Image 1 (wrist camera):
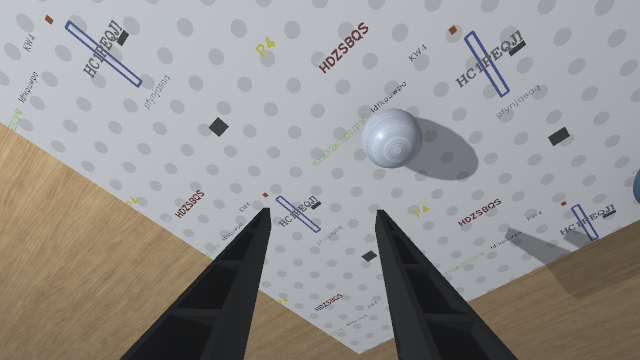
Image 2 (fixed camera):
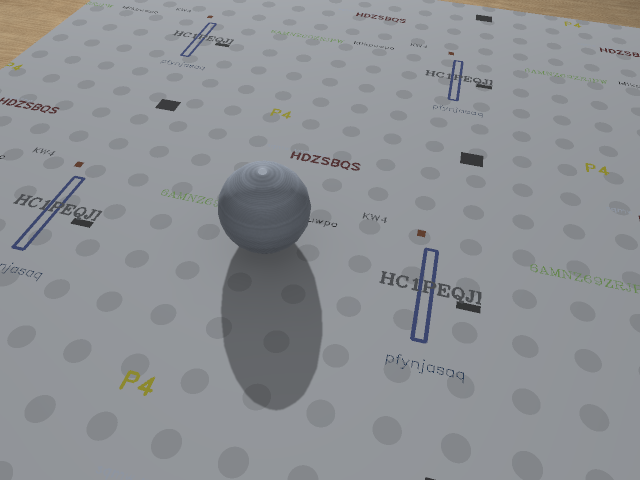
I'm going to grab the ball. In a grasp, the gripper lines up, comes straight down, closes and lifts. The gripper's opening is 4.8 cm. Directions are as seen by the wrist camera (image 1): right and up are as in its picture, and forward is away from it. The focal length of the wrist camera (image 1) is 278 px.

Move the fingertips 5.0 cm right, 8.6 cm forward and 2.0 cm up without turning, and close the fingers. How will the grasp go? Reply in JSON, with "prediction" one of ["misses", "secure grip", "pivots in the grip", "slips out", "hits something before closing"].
{"prediction": "misses"}

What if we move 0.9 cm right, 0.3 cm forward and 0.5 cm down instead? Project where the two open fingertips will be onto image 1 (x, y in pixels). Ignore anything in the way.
(290, 226) and (393, 228)

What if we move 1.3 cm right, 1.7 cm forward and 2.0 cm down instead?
(302, 250) and (394, 252)

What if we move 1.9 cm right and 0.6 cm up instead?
(312, 203) and (418, 205)

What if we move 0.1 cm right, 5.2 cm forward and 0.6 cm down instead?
(286, 216) and (361, 217)

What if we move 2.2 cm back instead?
(260, 225) and (387, 227)

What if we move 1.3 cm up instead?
(270, 189) and (375, 190)

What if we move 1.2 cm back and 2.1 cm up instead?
(265, 171) and (381, 173)
